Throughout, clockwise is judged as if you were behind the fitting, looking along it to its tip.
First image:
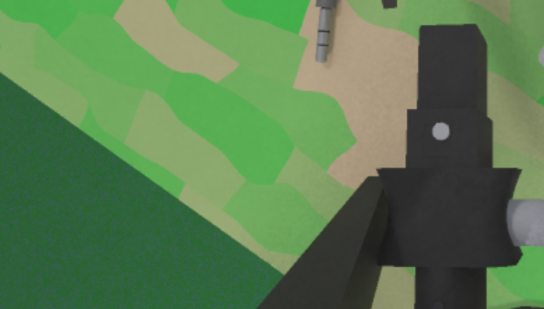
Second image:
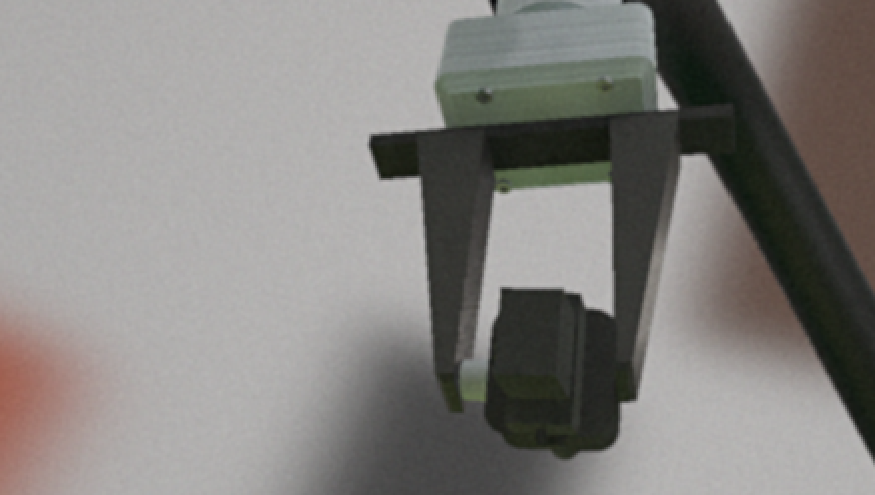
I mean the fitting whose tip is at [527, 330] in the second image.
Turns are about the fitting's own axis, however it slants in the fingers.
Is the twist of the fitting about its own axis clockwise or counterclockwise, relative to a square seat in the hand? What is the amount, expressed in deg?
6° counterclockwise
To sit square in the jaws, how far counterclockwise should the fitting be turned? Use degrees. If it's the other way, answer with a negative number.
-6
